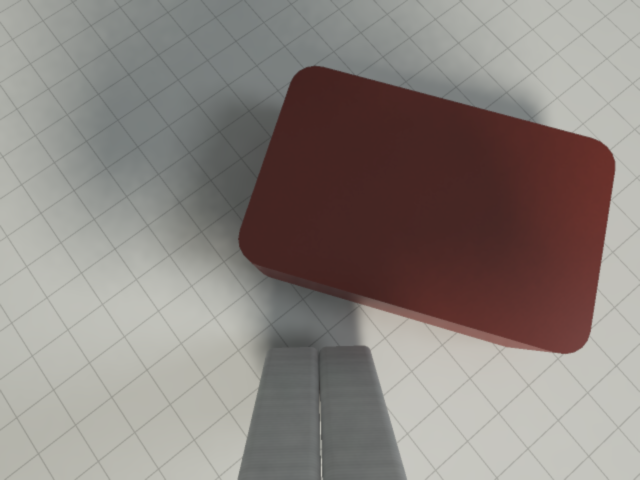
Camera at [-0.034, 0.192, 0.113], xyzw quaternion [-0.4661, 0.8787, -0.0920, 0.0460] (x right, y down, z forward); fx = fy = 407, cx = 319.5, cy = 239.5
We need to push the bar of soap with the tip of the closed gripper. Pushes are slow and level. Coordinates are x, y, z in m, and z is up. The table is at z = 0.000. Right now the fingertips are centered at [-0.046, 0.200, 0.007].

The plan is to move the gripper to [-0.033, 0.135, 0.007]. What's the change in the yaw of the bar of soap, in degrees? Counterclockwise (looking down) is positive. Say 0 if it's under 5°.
23

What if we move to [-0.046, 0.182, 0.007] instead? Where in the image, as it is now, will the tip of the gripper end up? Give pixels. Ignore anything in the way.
[378, 343]

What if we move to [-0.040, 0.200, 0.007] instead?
[305, 364]
